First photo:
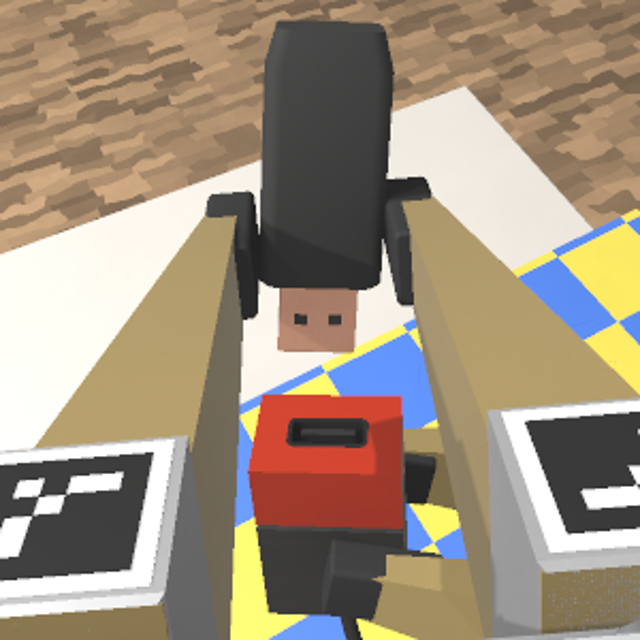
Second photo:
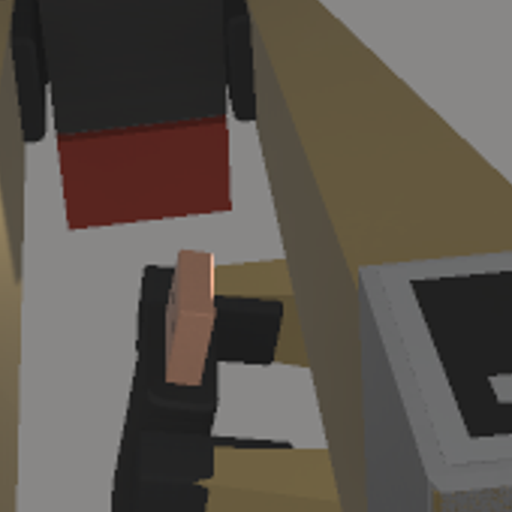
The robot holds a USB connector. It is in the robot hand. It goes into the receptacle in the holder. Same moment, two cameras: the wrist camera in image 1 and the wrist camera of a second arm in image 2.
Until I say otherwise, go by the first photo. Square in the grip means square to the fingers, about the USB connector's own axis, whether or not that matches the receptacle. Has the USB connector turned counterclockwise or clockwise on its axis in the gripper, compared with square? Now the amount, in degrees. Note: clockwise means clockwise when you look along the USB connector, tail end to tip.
Counterclockwise, 1 degree
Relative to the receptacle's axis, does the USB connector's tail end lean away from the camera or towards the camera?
Away
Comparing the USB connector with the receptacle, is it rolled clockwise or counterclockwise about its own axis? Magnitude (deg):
Counterclockwise, 7 degrees
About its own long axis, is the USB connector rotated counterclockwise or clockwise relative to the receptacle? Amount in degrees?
Counterclockwise, 7 degrees
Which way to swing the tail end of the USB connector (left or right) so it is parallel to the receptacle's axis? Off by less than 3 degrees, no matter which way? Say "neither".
Left
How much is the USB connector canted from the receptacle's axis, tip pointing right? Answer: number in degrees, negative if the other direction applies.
-7
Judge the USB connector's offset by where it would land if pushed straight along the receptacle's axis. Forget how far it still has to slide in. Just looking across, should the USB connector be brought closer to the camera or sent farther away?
farther away
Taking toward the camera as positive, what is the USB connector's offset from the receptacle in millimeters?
5.8 mm
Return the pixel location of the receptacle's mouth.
[327, 432]
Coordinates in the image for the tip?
[315, 345]
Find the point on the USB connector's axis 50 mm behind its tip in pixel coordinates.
[330, 34]
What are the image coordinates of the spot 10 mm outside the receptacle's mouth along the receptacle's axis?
[323, 389]
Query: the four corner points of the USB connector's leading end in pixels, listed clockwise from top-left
[277, 338], [352, 339], [354, 353], [277, 352]
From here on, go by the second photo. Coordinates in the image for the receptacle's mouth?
[138, 141]
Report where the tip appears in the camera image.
[196, 280]
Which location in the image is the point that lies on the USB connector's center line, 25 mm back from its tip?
[166, 422]
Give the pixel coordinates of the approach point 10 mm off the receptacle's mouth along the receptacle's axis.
[143, 202]
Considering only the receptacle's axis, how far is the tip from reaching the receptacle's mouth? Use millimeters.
24.7 mm
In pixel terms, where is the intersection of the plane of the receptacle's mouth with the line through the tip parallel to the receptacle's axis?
[187, 136]
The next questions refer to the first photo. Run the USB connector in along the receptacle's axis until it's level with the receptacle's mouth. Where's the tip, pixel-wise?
[326, 458]
